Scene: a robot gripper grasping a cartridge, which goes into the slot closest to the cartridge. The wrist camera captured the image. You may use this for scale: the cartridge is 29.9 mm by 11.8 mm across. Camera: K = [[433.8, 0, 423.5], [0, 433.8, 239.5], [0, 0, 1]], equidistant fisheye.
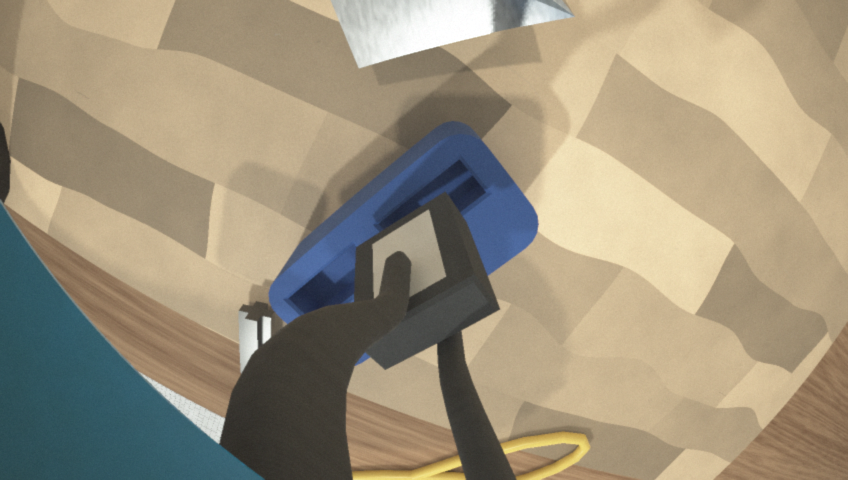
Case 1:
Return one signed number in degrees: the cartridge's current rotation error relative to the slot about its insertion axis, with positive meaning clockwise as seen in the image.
6.6
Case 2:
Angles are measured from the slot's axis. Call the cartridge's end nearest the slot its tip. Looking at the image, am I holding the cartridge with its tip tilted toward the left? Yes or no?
Yes
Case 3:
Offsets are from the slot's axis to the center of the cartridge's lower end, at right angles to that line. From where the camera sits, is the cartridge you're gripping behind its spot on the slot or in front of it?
Behind
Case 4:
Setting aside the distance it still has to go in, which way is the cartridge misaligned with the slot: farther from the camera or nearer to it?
Farther
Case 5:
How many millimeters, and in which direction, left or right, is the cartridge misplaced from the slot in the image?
5.9 mm, left
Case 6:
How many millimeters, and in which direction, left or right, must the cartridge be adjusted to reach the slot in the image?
5.9 mm, right
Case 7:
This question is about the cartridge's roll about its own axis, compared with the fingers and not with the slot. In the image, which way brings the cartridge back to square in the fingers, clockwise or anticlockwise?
anticlockwise
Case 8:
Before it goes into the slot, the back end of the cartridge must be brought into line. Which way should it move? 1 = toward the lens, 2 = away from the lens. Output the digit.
1
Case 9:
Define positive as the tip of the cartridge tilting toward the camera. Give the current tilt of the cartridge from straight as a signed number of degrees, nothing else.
9.6
